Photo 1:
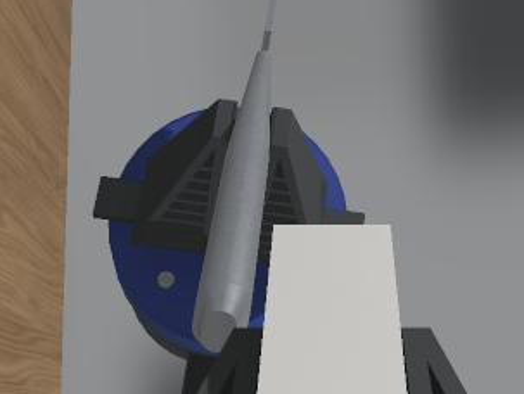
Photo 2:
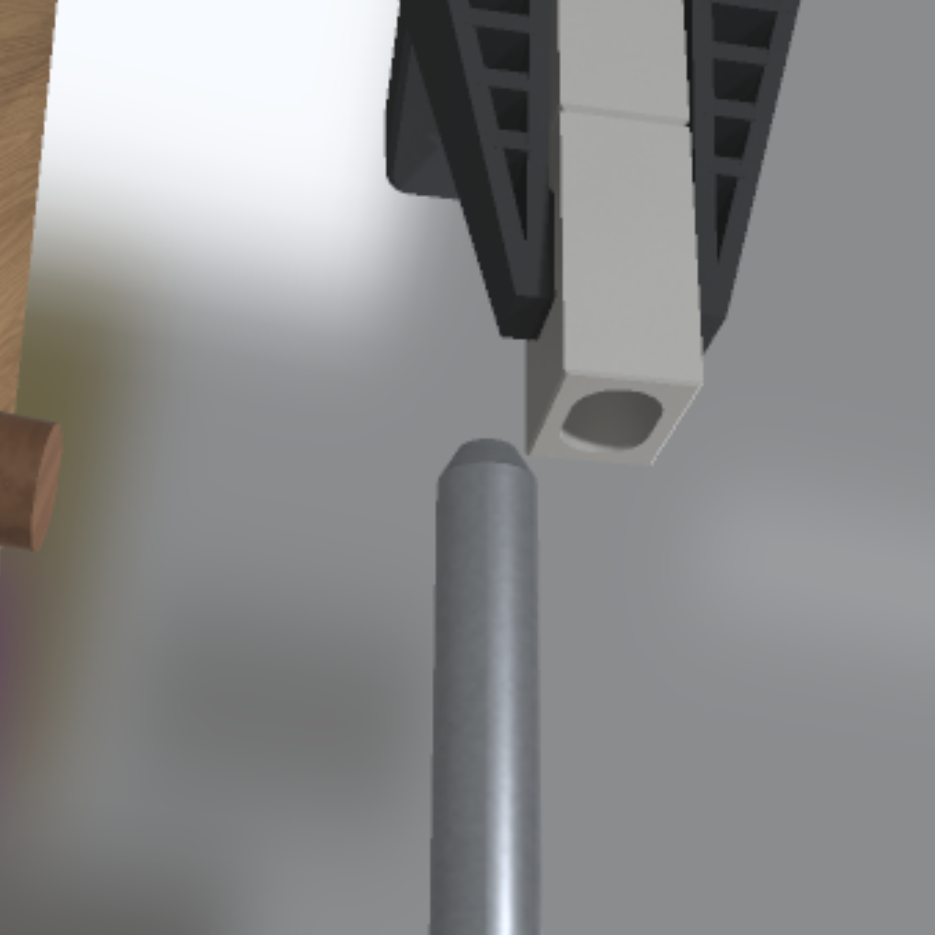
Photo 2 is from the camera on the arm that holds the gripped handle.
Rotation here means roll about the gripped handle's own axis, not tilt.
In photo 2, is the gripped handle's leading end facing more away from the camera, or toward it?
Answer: away
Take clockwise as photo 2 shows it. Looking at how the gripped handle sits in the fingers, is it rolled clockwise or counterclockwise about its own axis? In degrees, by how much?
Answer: 0°
